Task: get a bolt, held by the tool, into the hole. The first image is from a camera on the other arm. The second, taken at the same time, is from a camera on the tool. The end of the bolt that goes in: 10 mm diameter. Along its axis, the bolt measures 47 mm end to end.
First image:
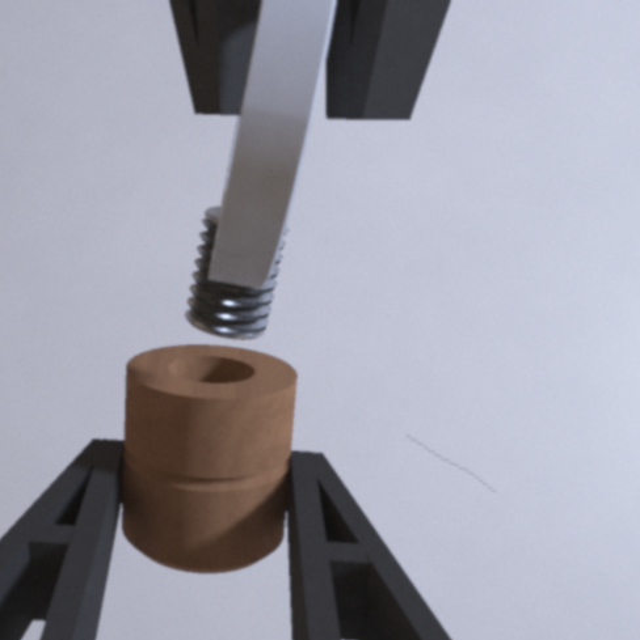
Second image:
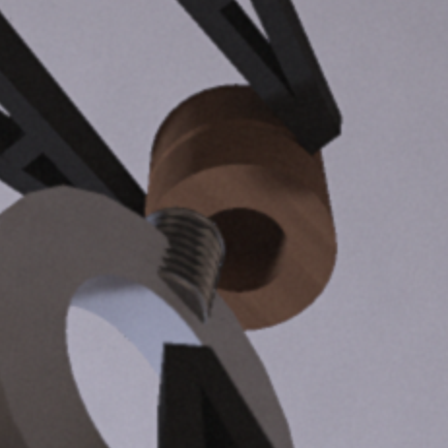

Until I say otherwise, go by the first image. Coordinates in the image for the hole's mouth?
(211,369)
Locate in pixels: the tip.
(225,325)
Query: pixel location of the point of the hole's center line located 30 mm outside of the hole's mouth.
(225,130)
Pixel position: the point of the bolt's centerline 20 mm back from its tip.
(259,155)
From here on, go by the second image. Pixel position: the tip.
(179,244)
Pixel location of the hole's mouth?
(239,250)
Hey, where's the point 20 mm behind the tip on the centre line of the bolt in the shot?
(145,358)
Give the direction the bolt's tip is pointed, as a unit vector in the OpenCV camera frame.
[0.22, -0.48, 0.85]
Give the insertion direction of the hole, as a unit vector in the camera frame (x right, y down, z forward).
[0.08, -0.45, 0.89]
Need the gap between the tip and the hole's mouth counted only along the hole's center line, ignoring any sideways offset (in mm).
8
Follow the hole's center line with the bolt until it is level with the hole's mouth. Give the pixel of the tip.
(181,207)
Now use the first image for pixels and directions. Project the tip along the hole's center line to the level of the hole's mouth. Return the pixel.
(221,391)
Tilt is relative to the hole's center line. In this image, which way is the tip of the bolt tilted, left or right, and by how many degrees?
Left, 7.6 degrees
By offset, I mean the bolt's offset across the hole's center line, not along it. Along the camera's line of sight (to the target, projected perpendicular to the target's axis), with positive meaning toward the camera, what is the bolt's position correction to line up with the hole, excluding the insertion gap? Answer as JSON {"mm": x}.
{"mm": -9}
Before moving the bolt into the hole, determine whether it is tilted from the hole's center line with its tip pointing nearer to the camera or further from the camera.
further
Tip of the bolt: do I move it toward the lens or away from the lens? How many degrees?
Toward the lens, 3.7°
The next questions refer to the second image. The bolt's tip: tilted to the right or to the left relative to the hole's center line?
right
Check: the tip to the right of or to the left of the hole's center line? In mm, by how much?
7 mm left
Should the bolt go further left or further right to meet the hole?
right
